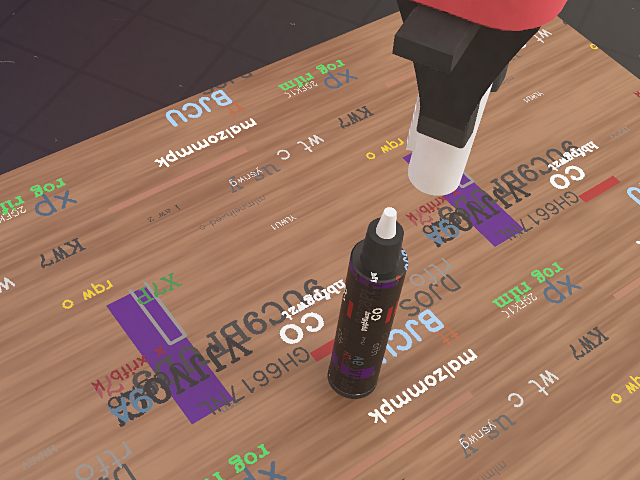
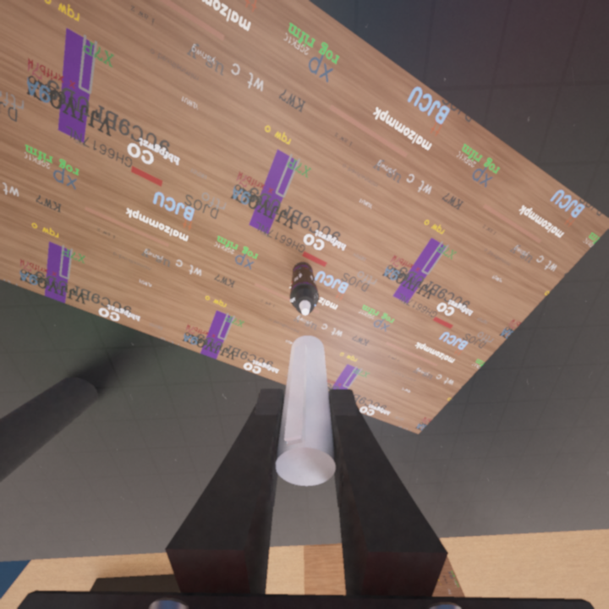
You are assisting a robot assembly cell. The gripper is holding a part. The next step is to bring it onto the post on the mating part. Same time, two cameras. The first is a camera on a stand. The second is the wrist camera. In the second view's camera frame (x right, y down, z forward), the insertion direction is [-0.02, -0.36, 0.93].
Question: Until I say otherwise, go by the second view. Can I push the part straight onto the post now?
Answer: Not yet. Tilt the part's back end 3° right, pivoting on its leading end. Move the part 10.6 mm toward the camera. Then guide it straight on.
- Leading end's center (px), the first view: (434, 175)
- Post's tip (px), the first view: (390, 211)
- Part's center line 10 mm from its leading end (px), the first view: (440, 153)
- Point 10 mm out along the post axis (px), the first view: (394, 191)
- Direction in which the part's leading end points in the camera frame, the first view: [-0.10, 0.59, 0.80]
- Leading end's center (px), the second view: (307, 349)
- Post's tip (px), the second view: (305, 311)
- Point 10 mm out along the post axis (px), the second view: (305, 319)
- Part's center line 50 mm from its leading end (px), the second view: (305, 447)
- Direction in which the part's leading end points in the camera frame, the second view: [0.02, -0.39, 0.92]
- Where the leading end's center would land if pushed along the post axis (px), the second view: (306, 328)
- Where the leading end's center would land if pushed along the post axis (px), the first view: (420, 223)
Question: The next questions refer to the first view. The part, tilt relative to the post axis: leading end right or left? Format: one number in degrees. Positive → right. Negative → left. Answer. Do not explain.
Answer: -1
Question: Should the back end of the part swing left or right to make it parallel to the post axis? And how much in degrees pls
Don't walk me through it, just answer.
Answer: Left, 1°
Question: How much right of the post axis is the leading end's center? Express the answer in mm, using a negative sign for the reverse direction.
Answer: +10.4
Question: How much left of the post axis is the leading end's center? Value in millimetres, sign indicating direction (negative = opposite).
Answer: -10.4
